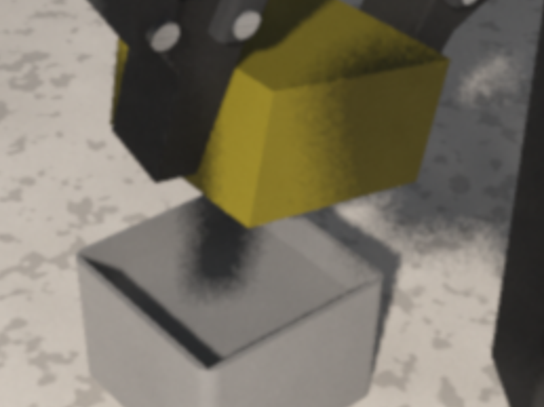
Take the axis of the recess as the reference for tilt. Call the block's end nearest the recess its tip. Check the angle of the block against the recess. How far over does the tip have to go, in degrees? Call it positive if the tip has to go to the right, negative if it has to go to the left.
+8°
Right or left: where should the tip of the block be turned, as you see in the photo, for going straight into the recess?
right
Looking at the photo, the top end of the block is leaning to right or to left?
right
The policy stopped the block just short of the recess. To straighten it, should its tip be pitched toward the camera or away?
Its tip should be pitched away from the camera.
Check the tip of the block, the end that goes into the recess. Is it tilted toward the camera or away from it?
Toward the camera
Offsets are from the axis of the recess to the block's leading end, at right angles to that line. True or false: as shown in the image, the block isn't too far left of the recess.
True
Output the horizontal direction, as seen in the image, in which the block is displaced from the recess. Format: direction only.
right
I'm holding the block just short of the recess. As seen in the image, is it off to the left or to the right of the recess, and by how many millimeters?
To the right, 7 mm
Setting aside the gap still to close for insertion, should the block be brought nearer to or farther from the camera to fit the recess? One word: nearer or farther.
nearer
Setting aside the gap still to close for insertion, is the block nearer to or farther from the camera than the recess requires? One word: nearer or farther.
farther
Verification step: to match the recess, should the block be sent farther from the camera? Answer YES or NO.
NO
